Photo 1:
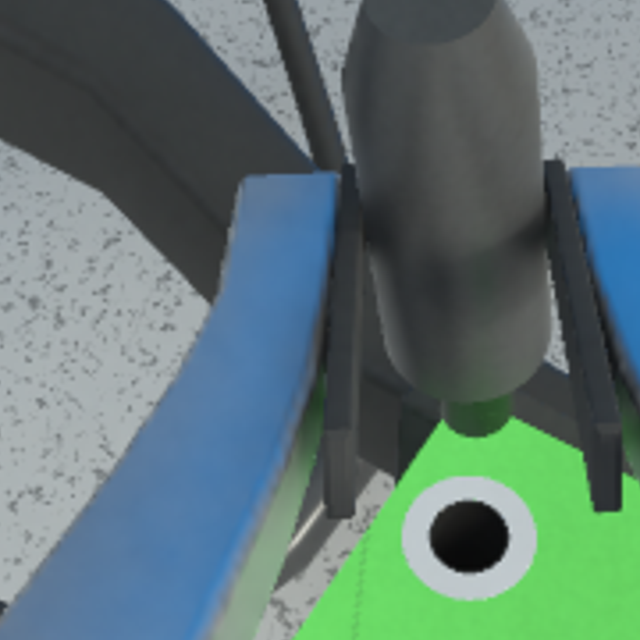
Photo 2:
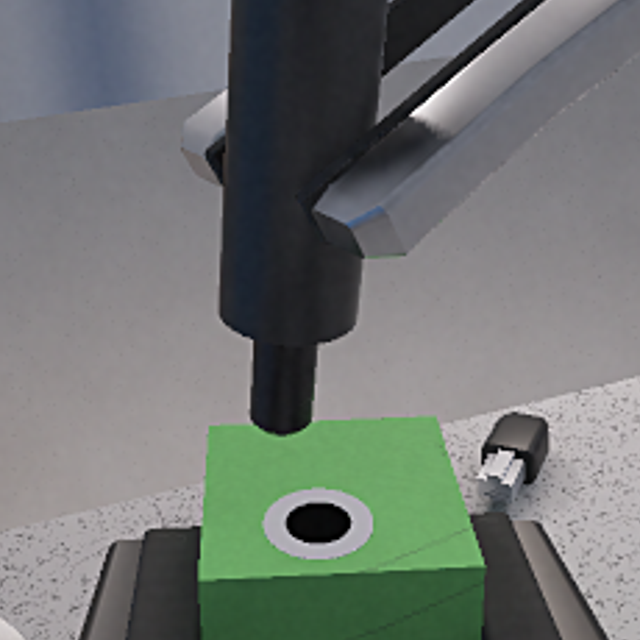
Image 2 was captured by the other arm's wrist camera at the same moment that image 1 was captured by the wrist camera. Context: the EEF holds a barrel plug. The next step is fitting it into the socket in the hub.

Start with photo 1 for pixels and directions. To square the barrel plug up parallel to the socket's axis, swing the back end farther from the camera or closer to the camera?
Farther

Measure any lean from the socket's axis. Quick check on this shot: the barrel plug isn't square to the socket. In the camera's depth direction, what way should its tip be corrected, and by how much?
Toward the camera, 3°

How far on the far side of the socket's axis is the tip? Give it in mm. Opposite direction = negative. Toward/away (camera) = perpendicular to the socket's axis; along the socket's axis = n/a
3

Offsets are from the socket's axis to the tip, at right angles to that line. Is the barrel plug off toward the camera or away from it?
away
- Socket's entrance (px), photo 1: (469, 536)
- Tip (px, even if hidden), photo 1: (477, 409)
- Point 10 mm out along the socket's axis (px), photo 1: (469, 463)
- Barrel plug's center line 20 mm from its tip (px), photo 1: (459, 252)
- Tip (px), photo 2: (280, 423)
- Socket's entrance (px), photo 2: (318, 522)
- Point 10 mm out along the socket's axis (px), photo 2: (317, 429)
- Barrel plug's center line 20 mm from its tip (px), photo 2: (295, 211)
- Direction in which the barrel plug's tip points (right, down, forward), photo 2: [-0.07, 0.93, 0.35]
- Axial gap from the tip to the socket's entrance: 12 mm
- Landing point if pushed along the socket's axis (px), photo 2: (283, 533)
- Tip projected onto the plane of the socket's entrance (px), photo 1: (476, 495)

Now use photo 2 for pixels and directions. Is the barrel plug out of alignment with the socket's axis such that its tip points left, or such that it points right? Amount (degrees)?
5 deg left

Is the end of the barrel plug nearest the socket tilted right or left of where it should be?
left
